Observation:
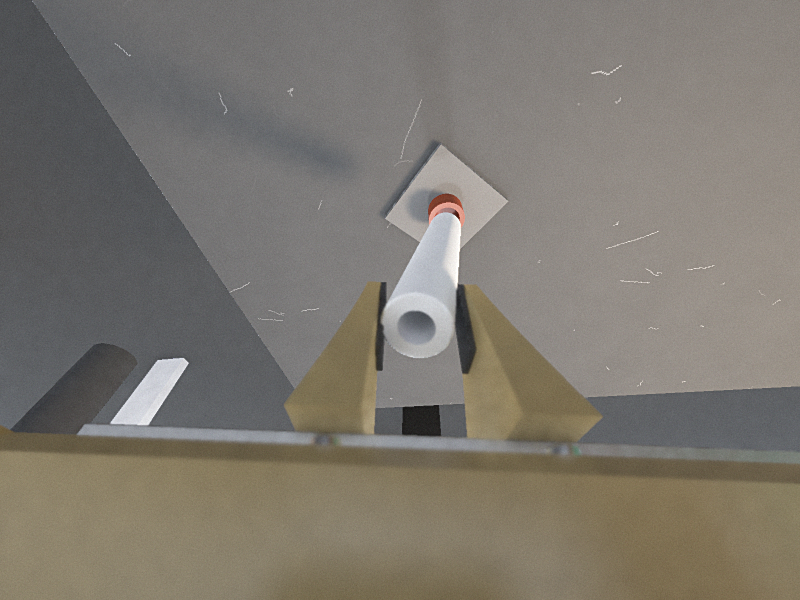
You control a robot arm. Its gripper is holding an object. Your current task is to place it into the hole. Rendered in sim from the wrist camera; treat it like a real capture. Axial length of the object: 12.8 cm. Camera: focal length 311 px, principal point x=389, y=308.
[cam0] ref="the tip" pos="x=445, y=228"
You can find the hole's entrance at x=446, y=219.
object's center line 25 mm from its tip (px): x=442, y=237
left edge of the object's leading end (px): x=430, y=231
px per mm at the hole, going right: 1.4
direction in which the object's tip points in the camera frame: [0.21, -0.42, 0.88]
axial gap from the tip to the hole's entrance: 42 mm
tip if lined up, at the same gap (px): x=452, y=249
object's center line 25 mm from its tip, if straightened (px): x=448, y=250
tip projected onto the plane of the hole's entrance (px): x=440, y=199
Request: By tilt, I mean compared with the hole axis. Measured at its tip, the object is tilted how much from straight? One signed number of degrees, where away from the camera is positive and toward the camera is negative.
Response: +18°
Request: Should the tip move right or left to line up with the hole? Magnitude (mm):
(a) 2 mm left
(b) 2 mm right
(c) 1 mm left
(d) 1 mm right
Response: b
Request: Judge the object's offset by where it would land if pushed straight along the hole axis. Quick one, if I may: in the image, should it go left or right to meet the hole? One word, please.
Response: right
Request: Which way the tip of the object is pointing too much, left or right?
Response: It points too much to the right.
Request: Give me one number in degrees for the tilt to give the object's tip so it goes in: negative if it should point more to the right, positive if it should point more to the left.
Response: +5°
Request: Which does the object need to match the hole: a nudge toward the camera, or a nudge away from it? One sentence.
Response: It needs a nudge away from the camera.
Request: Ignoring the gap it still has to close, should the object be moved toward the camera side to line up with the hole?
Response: No
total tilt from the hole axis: 19°
